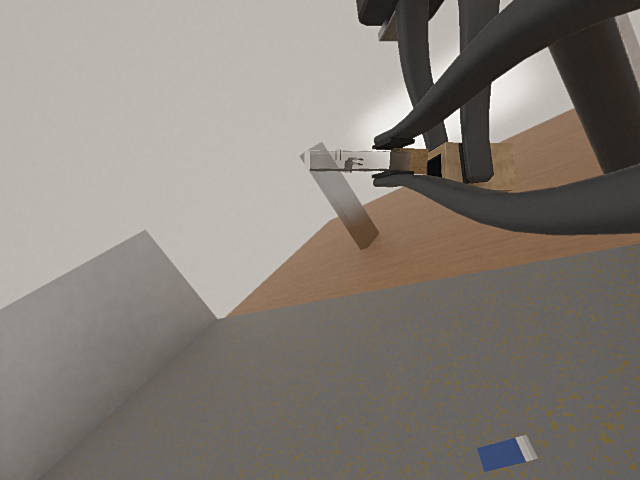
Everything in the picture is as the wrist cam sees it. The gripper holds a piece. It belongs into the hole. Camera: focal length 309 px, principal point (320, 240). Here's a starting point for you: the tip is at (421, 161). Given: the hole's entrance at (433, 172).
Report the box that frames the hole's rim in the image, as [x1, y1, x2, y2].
[426, 154, 441, 188]
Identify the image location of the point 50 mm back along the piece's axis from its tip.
(314, 160)
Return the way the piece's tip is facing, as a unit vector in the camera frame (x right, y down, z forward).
[0.99, -0.03, 0.15]
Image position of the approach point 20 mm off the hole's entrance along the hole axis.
(392, 172)
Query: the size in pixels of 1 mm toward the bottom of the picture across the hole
2.2
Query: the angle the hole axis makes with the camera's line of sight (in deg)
61°
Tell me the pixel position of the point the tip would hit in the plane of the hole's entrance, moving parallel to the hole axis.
(435, 161)
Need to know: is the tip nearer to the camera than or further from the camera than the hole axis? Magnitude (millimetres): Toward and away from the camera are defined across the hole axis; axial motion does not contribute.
0 mm
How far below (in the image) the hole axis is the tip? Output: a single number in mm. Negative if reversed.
-5
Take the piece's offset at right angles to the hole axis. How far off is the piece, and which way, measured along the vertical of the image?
5 mm toward the top
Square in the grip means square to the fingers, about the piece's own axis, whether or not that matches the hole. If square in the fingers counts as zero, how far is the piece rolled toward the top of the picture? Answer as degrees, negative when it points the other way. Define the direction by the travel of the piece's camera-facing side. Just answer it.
-10
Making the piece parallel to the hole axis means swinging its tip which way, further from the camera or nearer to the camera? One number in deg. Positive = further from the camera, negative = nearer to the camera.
0
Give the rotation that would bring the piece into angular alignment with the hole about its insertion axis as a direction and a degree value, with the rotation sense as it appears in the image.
anticlockwise 18 deg
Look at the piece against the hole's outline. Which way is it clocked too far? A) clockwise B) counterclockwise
A
